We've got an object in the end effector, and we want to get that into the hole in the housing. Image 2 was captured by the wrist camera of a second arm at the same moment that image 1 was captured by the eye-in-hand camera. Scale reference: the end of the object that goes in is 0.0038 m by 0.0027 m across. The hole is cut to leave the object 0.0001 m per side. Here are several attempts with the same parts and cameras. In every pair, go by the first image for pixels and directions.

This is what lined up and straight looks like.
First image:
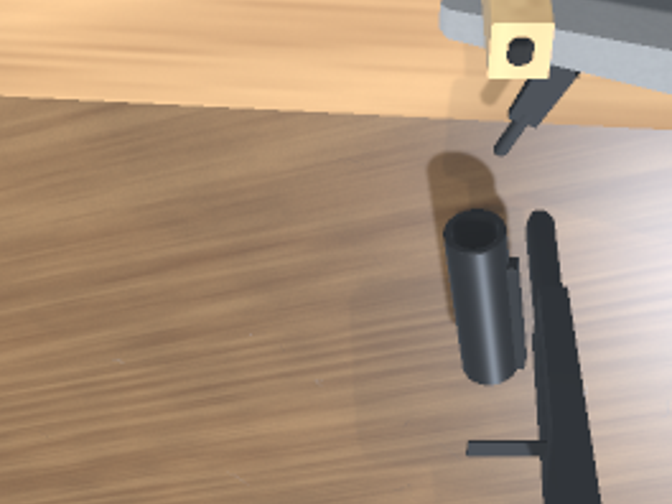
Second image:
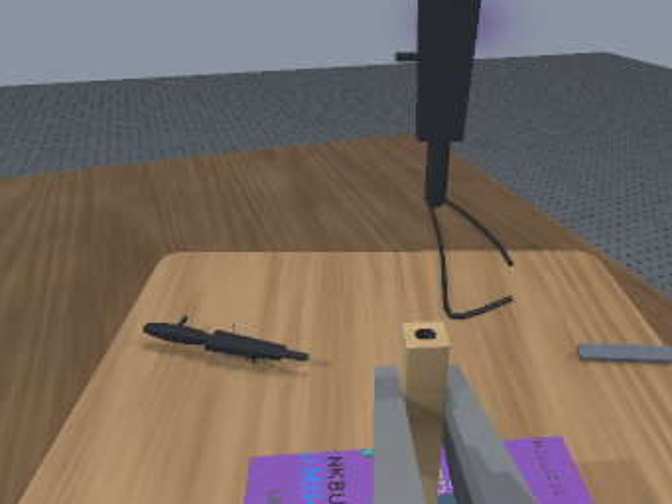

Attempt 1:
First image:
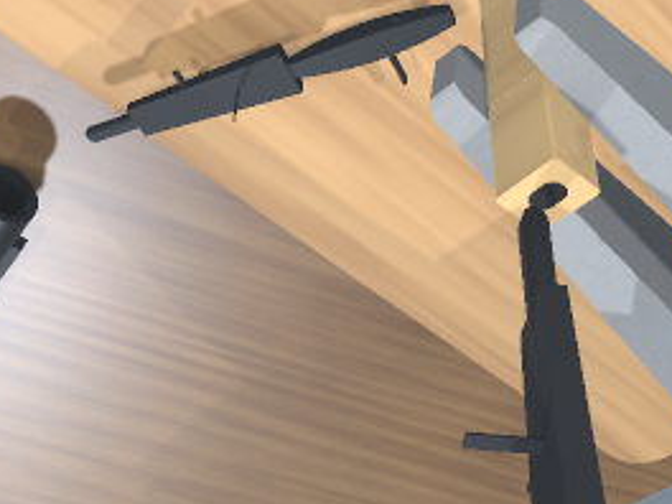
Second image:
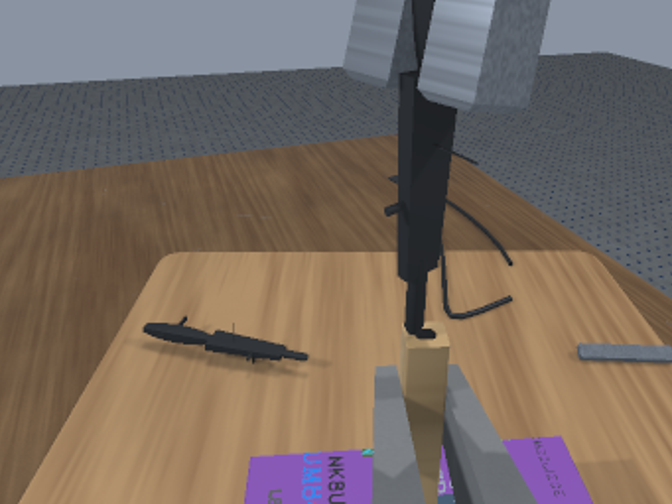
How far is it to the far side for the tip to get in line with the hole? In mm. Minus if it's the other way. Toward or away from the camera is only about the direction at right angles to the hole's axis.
-1.4
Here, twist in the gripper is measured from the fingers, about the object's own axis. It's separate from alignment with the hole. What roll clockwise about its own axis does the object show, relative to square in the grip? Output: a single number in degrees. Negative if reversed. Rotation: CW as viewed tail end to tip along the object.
+9
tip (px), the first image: (531, 215)
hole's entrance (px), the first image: (547, 196)
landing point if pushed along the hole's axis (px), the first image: (531, 208)
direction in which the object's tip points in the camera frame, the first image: [-0.01, -0.77, 0.64]

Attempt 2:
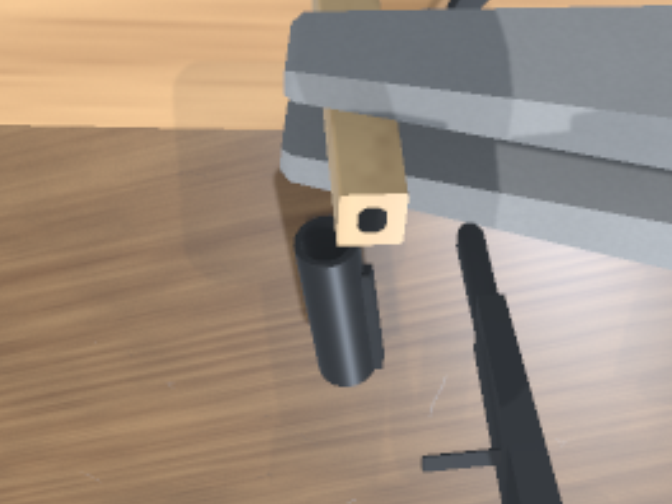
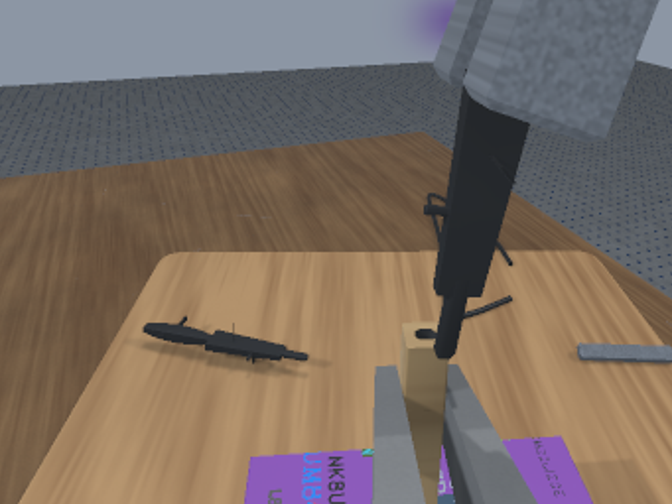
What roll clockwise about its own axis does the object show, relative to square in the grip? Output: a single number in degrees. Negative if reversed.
-1
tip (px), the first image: (468, 231)
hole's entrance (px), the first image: (372, 220)
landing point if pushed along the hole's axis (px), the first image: (463, 208)
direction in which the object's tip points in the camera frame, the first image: [-0.11, -0.74, 0.67]

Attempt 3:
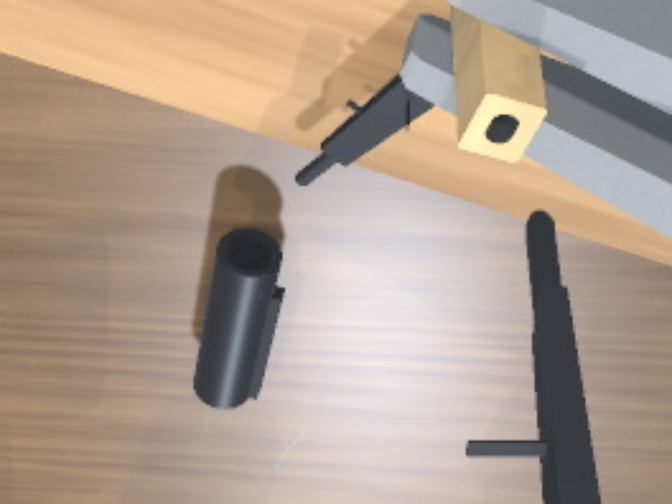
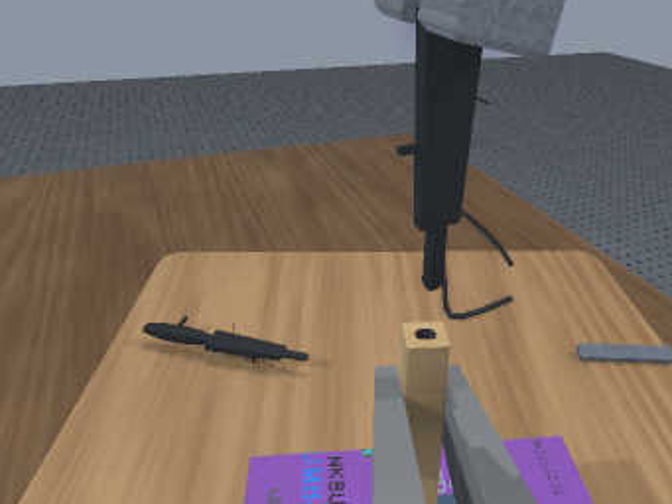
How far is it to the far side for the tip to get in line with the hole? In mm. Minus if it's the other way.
-1.6
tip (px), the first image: (538, 219)
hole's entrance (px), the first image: (501, 129)
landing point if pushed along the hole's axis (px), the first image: (529, 137)
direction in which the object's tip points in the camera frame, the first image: [0.00, -0.76, 0.65]

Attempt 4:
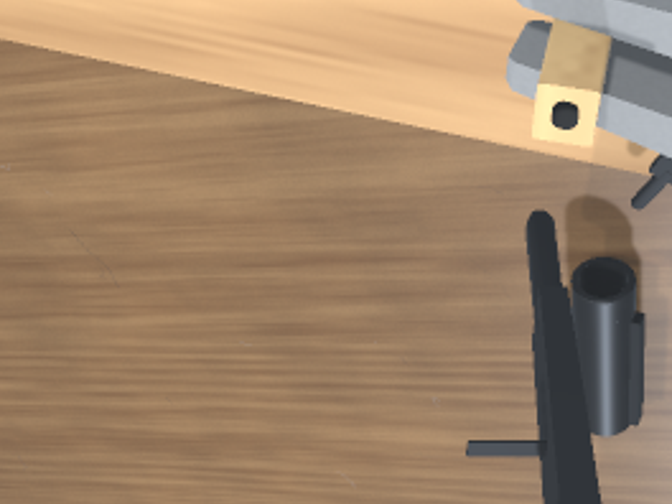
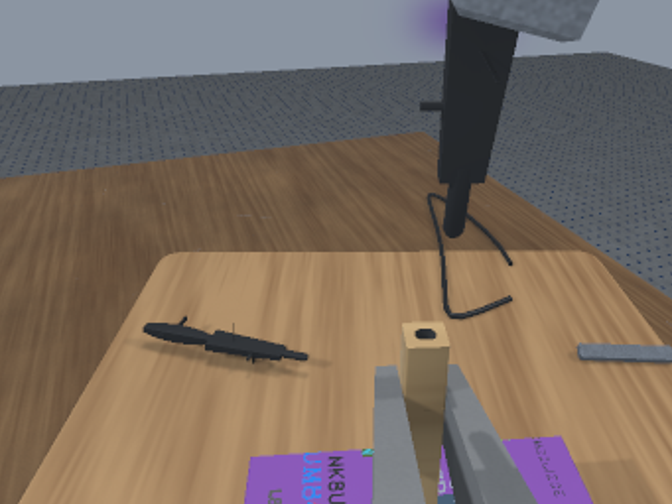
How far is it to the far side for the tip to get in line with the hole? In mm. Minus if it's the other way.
+3.6
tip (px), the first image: (538, 219)
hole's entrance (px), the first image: (565, 115)
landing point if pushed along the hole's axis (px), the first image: (567, 89)
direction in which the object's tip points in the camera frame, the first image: [0.00, -0.76, 0.64]
